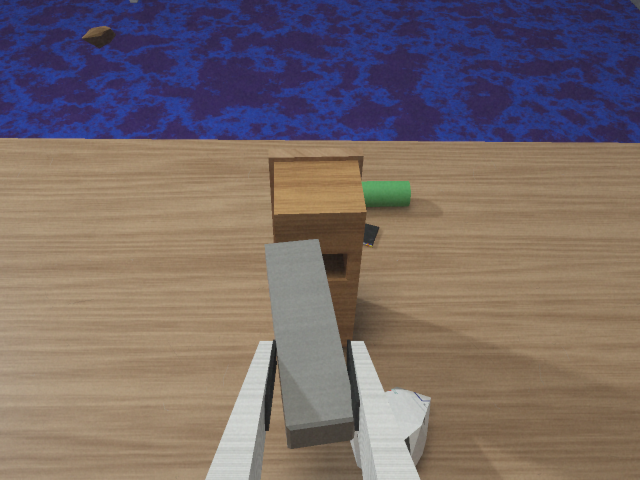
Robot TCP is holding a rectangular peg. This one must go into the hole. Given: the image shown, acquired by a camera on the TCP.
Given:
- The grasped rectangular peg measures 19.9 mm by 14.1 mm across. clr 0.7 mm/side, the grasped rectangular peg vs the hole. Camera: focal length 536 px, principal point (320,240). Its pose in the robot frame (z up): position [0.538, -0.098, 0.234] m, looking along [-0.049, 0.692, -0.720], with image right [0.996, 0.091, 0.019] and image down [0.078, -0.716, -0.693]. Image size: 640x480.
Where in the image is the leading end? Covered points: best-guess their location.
(291,252)
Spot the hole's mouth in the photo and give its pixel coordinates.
(321,268)
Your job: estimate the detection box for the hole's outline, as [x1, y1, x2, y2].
[295, 254, 347, 280]
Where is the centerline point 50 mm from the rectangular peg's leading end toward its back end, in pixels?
(310,368)
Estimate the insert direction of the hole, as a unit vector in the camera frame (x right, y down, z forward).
[-0.06, -0.72, 0.69]
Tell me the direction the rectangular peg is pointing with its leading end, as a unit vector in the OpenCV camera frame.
[-0.16, -0.71, 0.69]
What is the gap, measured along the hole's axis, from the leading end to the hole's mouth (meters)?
0.008 m
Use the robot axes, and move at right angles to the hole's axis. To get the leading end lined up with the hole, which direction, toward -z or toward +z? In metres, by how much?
-z, 0.019 m
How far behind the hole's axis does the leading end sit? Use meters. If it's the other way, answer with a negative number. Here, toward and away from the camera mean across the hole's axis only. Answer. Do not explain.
-0.019
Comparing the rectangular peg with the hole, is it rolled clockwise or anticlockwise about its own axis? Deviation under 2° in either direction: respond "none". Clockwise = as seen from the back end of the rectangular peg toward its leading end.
none
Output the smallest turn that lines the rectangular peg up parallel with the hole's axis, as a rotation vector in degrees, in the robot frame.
[0, 0, -6]
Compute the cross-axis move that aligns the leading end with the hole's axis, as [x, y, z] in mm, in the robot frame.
[11.8, 1.7, -19.1]
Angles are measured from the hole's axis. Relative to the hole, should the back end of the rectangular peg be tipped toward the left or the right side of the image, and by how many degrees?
Toward the left side, 6 degrees
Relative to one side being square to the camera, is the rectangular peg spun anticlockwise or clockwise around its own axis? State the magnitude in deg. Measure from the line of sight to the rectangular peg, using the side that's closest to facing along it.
clockwise, 5°
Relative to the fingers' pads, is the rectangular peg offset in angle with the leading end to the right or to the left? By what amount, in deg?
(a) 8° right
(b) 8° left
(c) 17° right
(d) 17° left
b
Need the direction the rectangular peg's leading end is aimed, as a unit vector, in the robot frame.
[-0.24, 0.97, -0.01]
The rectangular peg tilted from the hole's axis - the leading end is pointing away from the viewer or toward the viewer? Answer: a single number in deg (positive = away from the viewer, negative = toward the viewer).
0
